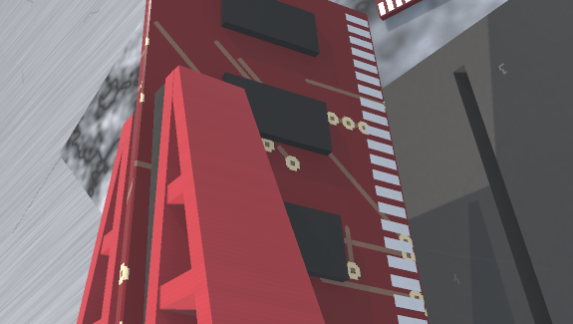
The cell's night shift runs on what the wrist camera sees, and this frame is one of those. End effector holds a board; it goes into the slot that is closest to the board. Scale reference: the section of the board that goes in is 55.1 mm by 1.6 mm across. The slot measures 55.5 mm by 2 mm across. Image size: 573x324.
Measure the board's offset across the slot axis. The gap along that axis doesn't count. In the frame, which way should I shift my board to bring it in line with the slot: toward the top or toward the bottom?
bottom
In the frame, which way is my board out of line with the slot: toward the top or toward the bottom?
top
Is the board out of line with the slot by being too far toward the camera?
No
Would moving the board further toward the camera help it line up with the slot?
Yes
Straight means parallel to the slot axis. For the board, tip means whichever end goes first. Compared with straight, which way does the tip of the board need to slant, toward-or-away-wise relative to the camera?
Away from the camera
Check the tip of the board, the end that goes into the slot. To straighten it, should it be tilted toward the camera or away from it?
Away from it
